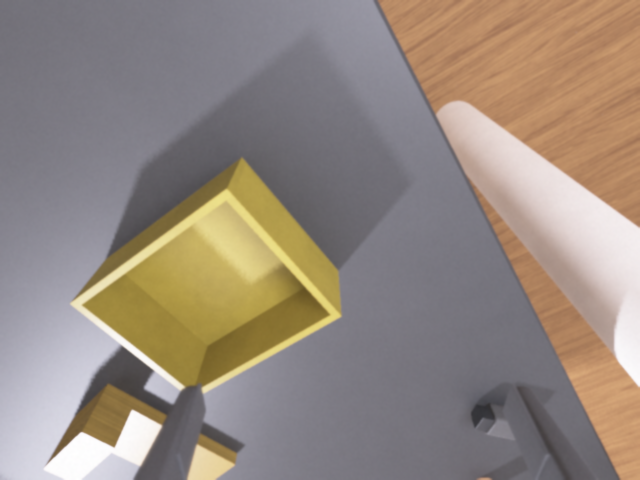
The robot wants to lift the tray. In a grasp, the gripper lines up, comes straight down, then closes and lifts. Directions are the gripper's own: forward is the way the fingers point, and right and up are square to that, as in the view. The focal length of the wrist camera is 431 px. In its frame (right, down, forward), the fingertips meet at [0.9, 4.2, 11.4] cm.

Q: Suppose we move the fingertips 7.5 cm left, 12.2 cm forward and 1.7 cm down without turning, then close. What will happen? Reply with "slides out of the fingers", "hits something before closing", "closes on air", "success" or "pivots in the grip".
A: hits something before closing

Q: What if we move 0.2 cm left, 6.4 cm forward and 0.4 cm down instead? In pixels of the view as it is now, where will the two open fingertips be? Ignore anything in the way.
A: [236, 273] and [437, 273]

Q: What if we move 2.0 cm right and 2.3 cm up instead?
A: [277, 329] and [613, 330]

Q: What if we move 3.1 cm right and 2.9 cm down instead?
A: [319, 464] and [587, 464]
